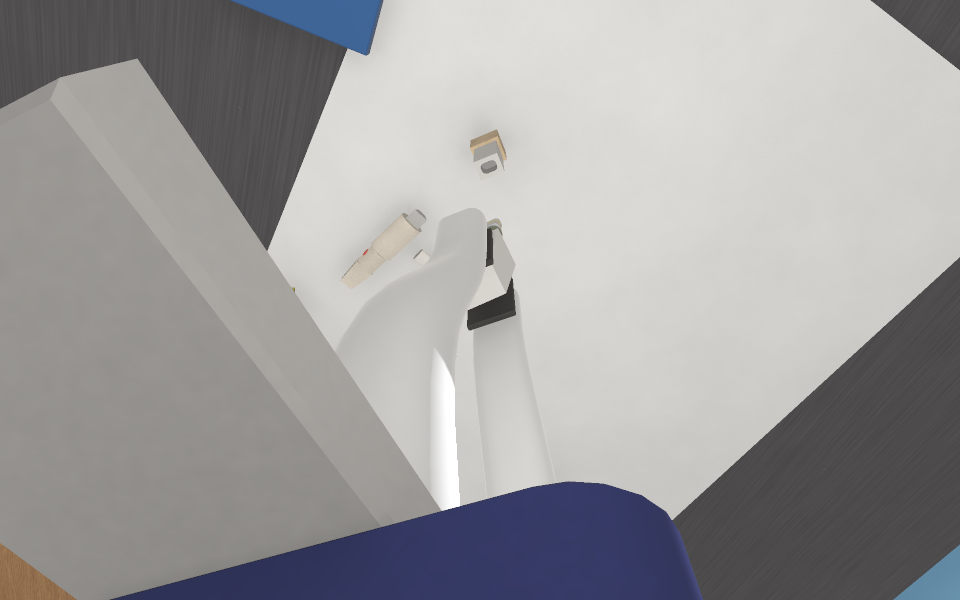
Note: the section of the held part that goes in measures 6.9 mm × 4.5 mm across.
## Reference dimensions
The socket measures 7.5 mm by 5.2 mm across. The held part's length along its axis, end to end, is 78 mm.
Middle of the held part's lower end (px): [492, 225]
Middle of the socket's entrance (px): [488, 167]
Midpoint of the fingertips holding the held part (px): [480, 262]
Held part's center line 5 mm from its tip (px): [491, 228]
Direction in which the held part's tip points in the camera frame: [0.07, -0.31, 0.95]
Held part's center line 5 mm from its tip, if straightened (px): [492, 231]
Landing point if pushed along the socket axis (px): [490, 176]

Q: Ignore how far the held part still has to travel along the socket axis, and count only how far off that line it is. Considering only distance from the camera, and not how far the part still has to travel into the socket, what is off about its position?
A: It is too far from the camera

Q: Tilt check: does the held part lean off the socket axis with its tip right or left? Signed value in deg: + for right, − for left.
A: +3

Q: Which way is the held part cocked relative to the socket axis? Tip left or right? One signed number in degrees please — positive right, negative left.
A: +3

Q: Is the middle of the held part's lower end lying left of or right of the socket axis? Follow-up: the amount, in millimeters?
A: Right, 0.6 mm

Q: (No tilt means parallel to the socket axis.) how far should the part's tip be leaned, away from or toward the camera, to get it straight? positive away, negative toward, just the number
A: -11°

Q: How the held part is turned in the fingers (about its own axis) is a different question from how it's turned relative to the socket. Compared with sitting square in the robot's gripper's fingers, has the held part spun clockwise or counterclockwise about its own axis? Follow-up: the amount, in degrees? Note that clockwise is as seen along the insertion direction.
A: Counterclockwise, 4 degrees
